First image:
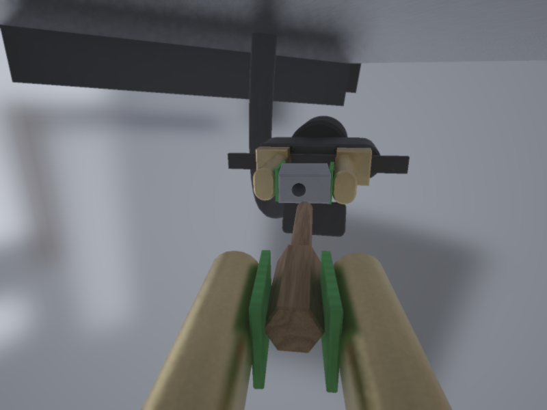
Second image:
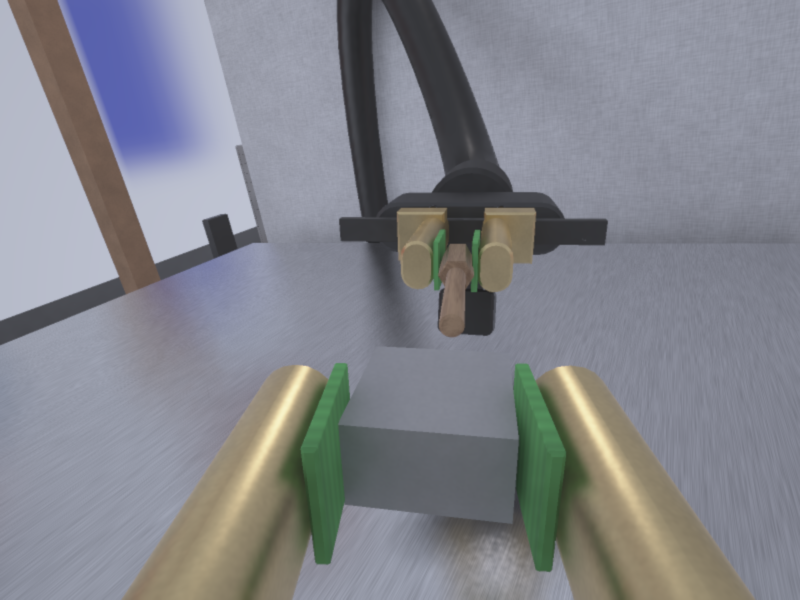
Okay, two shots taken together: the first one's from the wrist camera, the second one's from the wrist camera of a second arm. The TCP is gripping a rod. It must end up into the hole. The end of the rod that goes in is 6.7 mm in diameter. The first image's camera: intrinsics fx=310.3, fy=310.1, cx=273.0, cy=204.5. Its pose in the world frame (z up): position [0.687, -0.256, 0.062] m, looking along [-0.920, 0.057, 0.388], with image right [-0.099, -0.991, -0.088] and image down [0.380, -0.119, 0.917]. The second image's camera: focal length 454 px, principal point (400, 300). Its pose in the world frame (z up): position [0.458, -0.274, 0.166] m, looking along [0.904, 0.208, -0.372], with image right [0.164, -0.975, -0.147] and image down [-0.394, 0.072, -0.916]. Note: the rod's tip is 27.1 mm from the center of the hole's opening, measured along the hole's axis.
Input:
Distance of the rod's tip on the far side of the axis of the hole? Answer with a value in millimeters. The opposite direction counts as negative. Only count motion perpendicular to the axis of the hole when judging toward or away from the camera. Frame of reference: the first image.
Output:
0.0
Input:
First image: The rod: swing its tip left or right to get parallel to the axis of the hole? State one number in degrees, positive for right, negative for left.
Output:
-2
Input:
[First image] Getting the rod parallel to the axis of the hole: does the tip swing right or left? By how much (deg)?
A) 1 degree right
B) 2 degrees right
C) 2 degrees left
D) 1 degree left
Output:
C
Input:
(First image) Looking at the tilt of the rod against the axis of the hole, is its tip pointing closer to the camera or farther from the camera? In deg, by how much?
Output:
Farther, 1 degree
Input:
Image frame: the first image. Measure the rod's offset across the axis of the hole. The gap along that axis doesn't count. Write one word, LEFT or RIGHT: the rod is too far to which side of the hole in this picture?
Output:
RIGHT
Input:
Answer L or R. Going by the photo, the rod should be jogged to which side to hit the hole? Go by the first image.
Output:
L
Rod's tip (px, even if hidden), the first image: (304, 208)
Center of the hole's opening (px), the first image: (298, 189)
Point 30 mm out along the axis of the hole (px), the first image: (297, 210)
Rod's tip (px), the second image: (451, 326)
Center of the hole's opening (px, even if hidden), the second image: (428, 378)
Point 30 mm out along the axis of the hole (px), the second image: (441, 322)
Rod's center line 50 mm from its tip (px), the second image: (456, 273)
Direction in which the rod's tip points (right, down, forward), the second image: [-0.14, 0.34, -0.93]
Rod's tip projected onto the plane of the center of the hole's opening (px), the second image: (442, 379)
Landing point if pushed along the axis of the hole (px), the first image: (304, 190)
